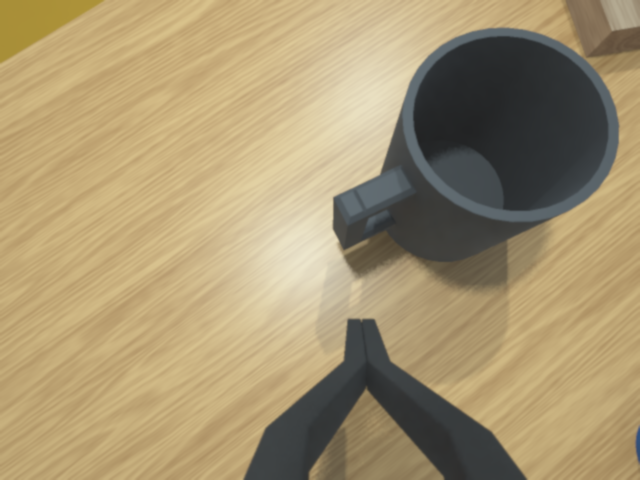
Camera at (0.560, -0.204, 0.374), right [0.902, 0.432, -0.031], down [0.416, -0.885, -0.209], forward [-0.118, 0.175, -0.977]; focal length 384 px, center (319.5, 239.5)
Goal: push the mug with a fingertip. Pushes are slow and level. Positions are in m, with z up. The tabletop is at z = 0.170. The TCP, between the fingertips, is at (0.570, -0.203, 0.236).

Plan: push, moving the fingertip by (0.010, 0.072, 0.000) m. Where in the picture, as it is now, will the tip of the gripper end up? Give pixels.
(464, 166)

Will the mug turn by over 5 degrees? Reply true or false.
false
